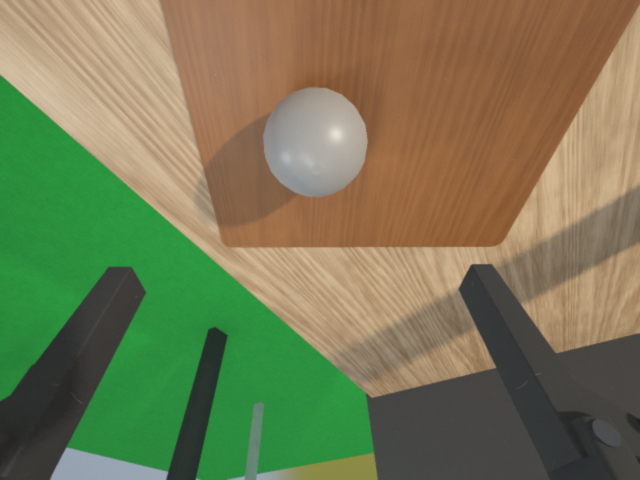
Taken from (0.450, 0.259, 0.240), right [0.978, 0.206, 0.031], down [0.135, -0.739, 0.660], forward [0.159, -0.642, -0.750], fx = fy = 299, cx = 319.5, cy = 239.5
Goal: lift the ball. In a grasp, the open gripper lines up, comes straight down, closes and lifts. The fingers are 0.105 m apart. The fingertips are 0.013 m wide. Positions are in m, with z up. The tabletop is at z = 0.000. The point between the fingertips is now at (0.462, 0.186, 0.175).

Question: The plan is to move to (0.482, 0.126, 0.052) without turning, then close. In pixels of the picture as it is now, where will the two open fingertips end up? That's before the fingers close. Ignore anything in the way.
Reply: (248, 211) and (384, 211)

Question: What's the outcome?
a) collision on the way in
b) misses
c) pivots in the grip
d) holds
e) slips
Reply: b

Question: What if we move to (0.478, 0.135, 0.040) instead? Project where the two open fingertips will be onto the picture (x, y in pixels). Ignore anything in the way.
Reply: (247, 192) and (380, 193)

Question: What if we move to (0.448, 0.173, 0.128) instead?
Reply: (154, 216) and (382, 216)

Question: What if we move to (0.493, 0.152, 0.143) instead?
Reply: (248, 282) and (458, 280)
